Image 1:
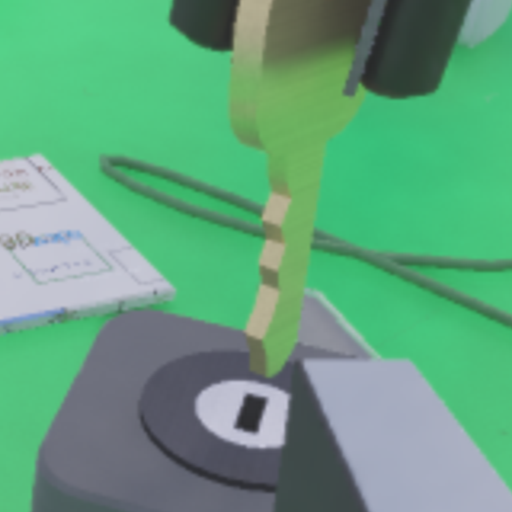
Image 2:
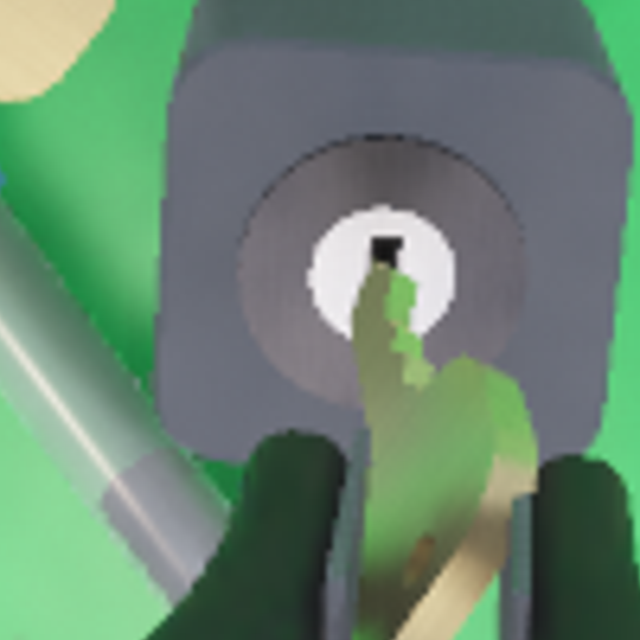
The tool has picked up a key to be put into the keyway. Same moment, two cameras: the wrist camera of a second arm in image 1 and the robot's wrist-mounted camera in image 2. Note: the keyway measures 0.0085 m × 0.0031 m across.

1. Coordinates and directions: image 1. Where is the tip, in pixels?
x=264, y=370
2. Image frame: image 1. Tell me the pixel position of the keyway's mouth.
x=251, y=413
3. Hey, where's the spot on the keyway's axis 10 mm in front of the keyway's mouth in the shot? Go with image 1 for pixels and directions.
x=266, y=348
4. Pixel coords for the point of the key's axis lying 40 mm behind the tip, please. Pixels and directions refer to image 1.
x=309, y=38
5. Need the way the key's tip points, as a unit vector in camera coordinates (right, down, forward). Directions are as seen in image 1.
[-0.01, 0.85, 0.53]
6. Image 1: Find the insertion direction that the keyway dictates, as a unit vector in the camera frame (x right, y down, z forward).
[-0.06, 0.77, 0.64]
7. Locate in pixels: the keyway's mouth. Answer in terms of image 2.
x=383, y=276
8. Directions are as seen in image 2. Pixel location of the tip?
x=380, y=275
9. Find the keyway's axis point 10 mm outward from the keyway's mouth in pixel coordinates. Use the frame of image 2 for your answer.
x=384, y=316
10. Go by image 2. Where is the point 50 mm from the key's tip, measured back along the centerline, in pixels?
x=446, y=597
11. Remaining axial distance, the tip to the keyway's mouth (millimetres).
9.1 mm
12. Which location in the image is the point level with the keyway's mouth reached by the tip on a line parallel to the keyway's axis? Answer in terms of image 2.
x=379, y=241
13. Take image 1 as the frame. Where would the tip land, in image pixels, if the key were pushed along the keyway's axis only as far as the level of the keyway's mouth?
x=250, y=430
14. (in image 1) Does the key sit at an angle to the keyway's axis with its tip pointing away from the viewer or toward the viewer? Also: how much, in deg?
toward, 6.3°
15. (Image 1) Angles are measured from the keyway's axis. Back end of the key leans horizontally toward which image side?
Left
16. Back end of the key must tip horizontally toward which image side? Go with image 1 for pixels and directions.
Right
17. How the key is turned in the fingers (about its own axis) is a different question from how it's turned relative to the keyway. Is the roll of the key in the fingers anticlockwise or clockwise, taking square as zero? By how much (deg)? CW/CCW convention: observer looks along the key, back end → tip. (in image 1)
clockwise, 27.7°
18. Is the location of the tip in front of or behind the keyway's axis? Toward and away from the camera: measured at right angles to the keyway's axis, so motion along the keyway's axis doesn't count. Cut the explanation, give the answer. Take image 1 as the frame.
in front
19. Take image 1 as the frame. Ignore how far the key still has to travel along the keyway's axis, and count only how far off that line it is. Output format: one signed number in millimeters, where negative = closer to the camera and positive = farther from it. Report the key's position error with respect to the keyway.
-3.7
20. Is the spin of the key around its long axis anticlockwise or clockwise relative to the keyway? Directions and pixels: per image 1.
clockwise
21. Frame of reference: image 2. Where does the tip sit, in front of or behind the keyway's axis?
in front
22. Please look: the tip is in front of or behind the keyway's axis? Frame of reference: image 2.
in front
